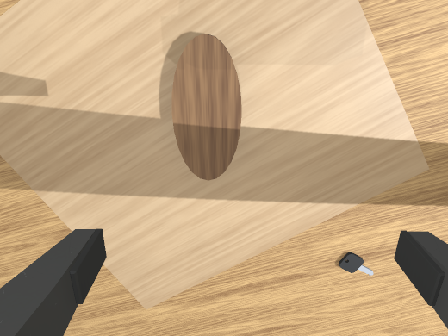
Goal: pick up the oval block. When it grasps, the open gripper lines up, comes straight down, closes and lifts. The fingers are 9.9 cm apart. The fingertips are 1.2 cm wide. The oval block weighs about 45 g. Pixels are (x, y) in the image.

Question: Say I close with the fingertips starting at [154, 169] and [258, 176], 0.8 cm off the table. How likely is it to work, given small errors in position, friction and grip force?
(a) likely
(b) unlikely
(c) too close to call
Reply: c
